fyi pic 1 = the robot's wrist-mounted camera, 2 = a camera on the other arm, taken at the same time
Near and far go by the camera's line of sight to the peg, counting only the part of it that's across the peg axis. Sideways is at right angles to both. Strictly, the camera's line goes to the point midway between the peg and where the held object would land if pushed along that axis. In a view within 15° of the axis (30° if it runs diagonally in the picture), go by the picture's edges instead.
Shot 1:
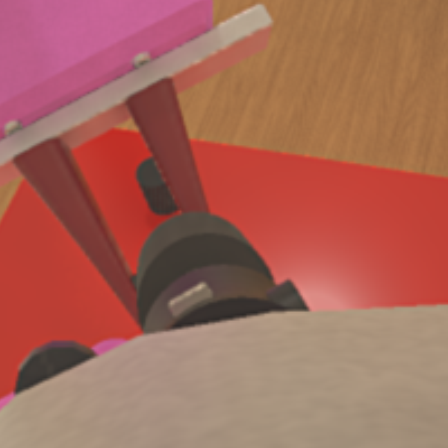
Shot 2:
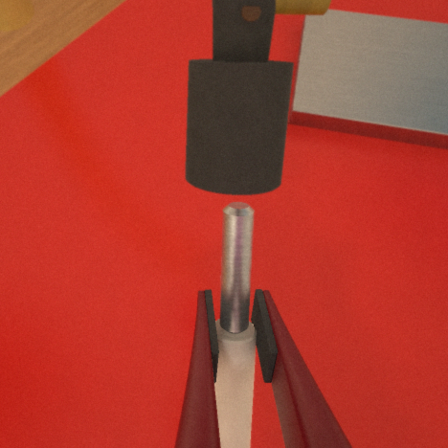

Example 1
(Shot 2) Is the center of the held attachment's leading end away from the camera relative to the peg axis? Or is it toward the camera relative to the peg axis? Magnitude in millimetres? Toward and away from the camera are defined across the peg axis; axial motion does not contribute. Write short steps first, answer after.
Shot 2: leading end at (232,179), peg at (238,205)
Shot 1: leading end at (195,269), peg at (214,368)
Let g be the gap along the axis, d the offset away from shot 2's camera, and s the offset to the right in shot 2
s ≈ -1.7 mm
In shot 2 it looks 5.4 mm out along the axis: 0.94 g + 0.34 d = 5.4
In shot 1 it looks -17.1 mm out along the axis: 0.34 g + 0.94 d - 0.07 s = -17.1
Solving: g = 14.2 mm, d = -23.5 mm
=> 23.5 mm toward
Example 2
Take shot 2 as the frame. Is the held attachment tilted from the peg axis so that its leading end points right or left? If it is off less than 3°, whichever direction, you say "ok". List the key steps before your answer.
Leading end at (232,179)
30 mm back along its center line: (242,31)
If it were straight, that would be at (237,31)
The difference has a component of 5.0 px right
At about 5.23 px/mm, that's 5.0 / 5.23 = 1.0 mm
Its rear end leans asin(1.0 / 30) = 2° that way, so its leading end points left
=> ok
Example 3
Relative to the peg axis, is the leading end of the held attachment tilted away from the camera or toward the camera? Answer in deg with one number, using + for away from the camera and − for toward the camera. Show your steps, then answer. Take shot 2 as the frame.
If it were straight, the held attachment would be seen about 73° from end-on
It's seen about 73° from end-on
Its rear end leans 73 - 73 = 0°
=> 0
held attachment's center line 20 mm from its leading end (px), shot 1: (205,295)
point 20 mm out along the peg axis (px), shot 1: (228,403)
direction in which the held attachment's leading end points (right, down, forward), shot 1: [0.06, -0.06, 1.00]
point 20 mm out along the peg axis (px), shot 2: (241,133)
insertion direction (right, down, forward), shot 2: [0.01, 0.95, 0.31]
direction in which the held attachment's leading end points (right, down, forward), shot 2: [-0.02, 0.95, 0.33]
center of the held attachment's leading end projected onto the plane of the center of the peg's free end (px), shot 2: (230,240)
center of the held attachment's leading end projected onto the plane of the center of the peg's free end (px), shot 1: (187,254)
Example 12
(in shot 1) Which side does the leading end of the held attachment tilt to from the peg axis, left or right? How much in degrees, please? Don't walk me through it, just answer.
2° right
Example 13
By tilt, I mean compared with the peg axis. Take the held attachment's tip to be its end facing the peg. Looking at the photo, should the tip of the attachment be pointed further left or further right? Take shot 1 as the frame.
It should be pointed further left.
